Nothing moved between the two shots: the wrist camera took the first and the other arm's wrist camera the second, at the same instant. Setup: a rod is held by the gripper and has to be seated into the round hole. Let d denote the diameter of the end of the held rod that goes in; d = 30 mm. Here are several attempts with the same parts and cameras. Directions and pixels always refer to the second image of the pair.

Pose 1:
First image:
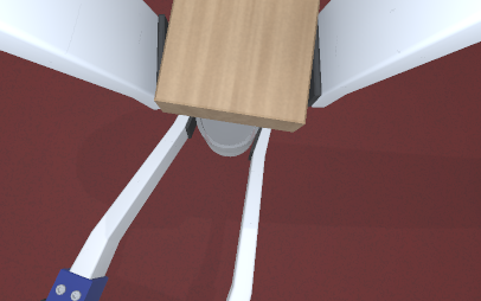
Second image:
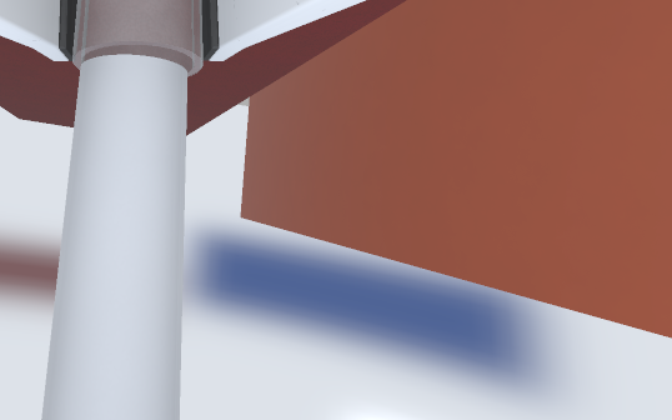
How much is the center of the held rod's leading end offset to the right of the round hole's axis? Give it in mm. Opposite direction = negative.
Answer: -1

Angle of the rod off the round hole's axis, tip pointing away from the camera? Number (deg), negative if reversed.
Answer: -1
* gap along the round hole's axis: 3 mm

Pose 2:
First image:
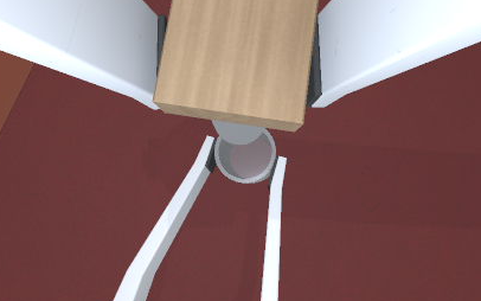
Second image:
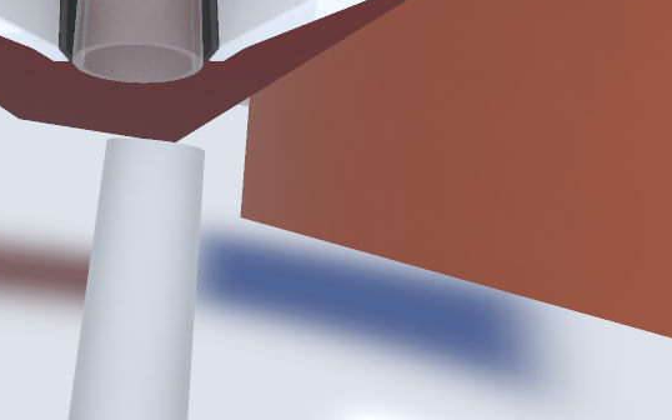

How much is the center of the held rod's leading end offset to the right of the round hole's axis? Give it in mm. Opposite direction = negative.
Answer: +6

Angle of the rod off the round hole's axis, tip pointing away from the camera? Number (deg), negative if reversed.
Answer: -1
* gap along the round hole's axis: 21 mm

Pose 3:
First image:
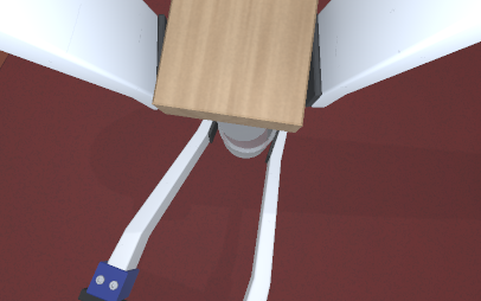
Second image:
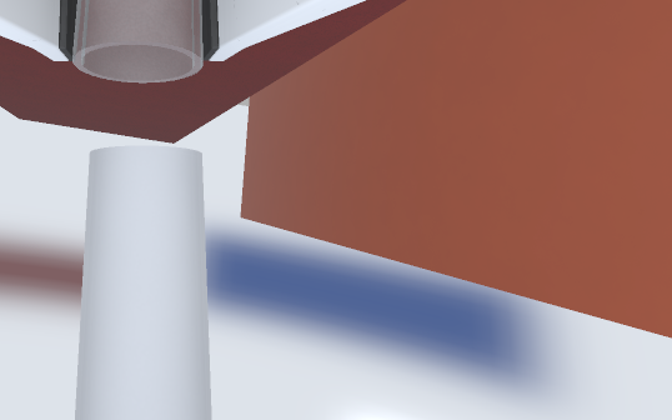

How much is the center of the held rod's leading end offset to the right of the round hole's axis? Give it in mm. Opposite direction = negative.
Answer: +3

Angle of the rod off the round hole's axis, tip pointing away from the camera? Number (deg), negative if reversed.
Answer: +1
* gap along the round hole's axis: 25 mm

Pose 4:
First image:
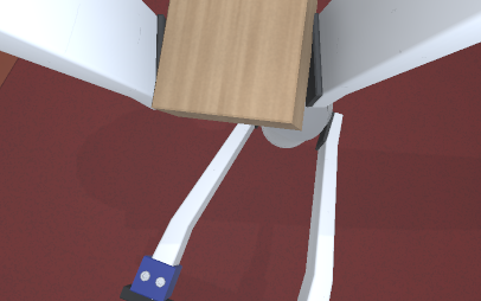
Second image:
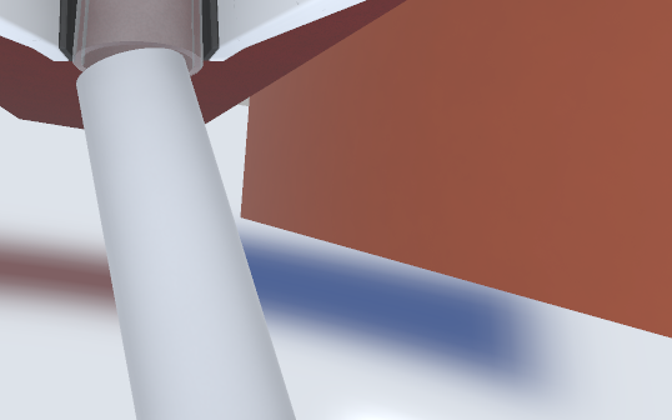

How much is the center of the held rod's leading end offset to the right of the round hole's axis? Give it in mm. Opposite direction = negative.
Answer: -2

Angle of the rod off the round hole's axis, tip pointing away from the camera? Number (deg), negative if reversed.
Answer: +7
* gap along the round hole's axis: 5 mm

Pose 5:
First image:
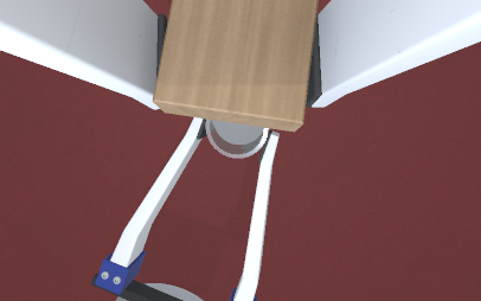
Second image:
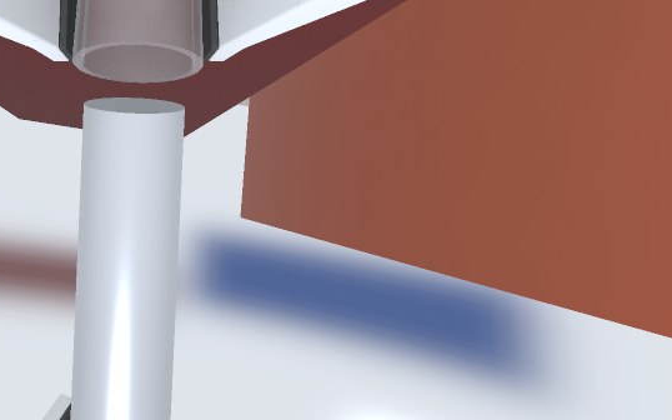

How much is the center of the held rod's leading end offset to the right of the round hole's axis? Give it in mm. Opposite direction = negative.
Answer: -1

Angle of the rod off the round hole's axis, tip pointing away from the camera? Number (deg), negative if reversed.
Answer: -22
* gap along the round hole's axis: 10 mm

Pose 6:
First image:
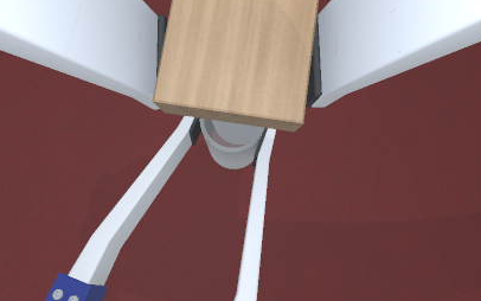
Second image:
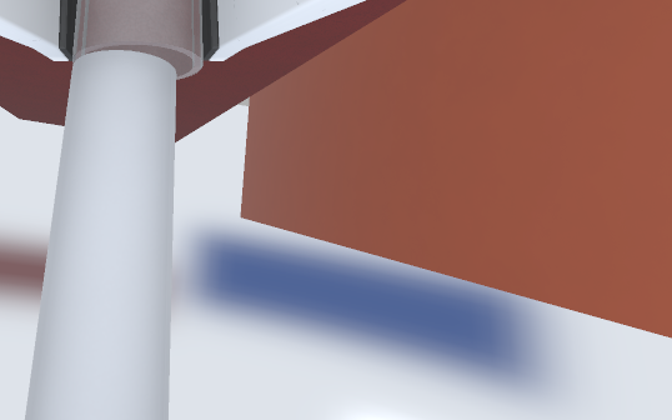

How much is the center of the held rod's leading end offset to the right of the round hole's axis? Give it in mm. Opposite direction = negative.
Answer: -4

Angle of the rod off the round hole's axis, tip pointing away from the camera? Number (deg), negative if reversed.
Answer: +5
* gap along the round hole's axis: 2 mm
